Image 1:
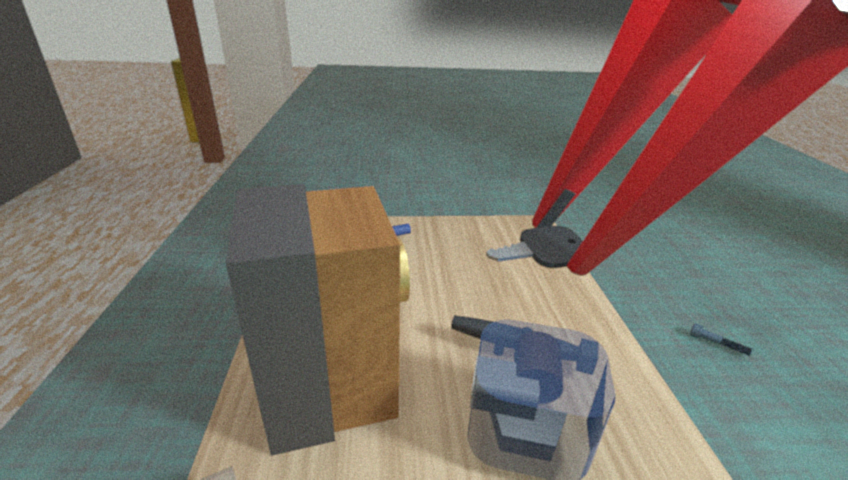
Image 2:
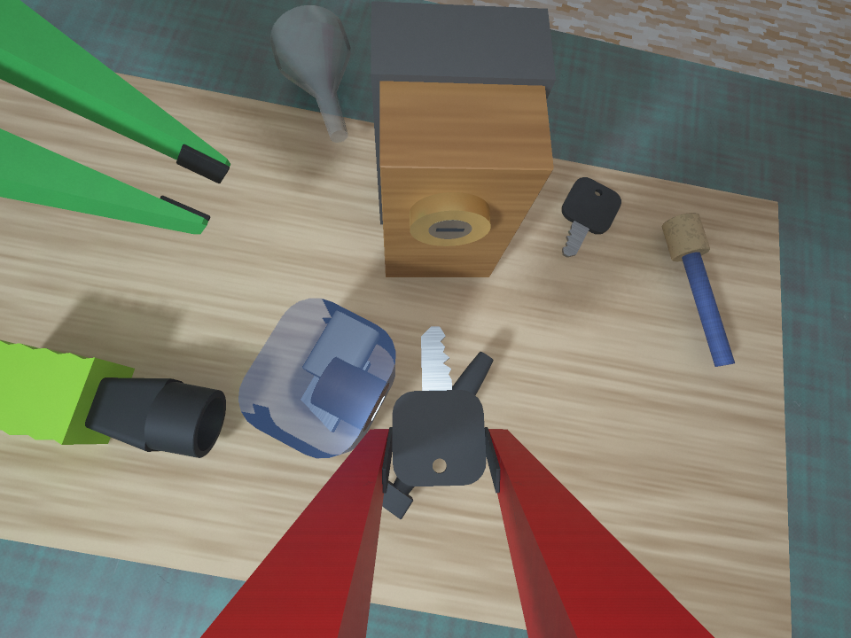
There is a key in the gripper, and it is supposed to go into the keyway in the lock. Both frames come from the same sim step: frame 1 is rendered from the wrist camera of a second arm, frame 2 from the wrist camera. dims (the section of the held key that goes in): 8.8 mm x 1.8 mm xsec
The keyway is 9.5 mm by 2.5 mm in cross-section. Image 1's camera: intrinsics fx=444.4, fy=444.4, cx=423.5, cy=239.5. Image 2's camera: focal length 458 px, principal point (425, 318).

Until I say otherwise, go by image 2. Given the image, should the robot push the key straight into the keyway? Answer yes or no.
No. Roll the key 3.9° clockwise, as seen from its rear end. Shift the key 5.9 mm to the right and 7.1 mm further from the camera. Then guide it straight in.
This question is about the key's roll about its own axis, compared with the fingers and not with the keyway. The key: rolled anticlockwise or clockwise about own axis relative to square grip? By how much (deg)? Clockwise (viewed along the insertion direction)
0.0°
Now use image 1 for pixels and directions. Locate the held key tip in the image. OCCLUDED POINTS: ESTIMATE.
(487, 254)
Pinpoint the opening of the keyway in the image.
(402, 269)
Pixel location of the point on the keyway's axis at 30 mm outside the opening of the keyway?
(468, 260)
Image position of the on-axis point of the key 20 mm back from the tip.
(529, 249)
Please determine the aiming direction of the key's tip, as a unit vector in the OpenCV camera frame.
[-0.96, 0.11, -0.26]
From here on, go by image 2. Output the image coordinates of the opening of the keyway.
(450, 229)
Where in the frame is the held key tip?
(435, 327)
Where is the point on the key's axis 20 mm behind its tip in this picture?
(437, 393)
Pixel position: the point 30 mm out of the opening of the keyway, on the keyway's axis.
(453, 315)
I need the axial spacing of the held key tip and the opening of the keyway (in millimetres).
35.3
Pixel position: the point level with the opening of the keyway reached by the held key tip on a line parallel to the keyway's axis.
(431, 221)
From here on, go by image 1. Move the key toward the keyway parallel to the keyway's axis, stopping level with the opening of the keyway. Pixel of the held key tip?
(406, 265)
